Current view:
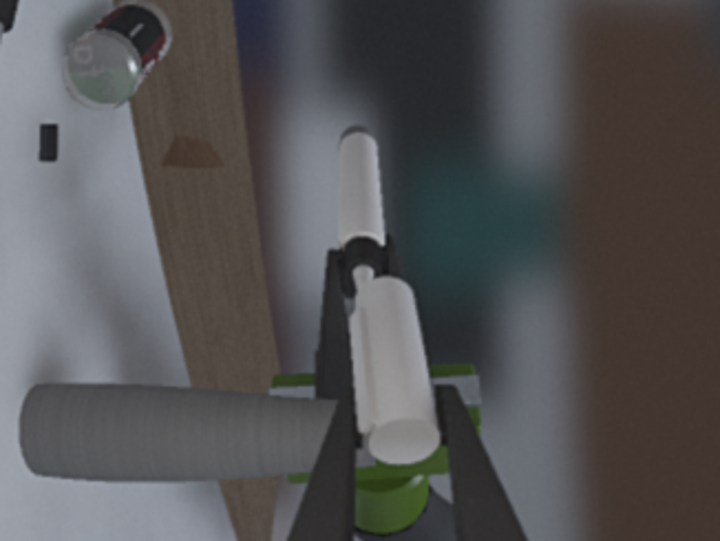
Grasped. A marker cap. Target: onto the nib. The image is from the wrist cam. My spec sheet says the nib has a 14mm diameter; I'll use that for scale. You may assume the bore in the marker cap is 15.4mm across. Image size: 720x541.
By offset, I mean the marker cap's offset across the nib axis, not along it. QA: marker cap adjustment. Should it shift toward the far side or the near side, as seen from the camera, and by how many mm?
Far side, 14.3 mm
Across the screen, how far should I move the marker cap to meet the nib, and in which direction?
6.1 mm to the left
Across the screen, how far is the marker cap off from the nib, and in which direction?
6.1 mm to the right
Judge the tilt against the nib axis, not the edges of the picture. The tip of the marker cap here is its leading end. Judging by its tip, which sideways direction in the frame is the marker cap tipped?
Left
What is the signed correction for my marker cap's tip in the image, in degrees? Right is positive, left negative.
2°
